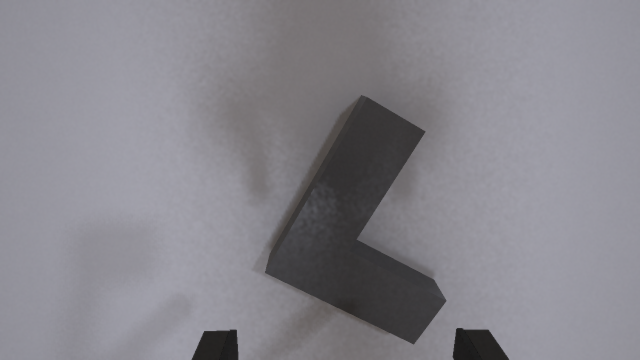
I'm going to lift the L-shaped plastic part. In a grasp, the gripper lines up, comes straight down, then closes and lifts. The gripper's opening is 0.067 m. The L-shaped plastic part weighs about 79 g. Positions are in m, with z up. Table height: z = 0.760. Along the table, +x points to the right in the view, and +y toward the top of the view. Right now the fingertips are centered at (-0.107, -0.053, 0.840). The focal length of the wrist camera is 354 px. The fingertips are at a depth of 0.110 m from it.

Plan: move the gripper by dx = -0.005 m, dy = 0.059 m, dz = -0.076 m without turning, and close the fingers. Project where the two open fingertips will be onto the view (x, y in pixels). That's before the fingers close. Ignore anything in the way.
(253, 123) and (395, 123)

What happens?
A finger hits the L-shaped plastic part on the way in.

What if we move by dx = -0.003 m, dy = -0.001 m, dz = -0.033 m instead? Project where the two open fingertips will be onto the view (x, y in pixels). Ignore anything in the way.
(248, 285) and (415, 285)
